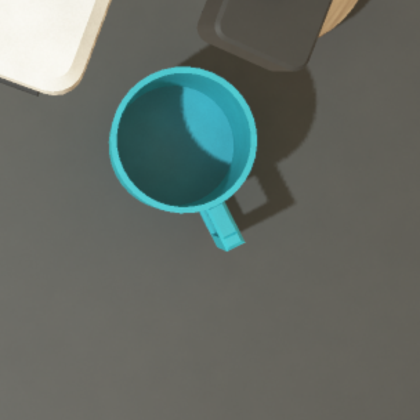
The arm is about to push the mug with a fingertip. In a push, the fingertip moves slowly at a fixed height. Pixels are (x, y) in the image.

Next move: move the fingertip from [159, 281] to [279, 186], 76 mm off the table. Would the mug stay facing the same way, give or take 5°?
No
